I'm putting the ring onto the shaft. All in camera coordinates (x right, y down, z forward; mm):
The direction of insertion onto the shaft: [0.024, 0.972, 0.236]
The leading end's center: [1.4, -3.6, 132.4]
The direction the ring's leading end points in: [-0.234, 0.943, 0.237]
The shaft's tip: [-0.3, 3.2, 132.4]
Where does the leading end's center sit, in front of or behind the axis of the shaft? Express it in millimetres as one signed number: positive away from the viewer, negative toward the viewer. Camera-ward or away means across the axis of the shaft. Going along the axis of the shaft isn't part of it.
+1.5
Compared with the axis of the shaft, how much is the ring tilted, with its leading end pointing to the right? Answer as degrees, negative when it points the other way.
-14.9
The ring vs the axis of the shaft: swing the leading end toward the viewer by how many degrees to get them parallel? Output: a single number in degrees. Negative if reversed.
+0.5
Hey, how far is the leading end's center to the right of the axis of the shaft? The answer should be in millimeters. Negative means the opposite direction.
+1.9
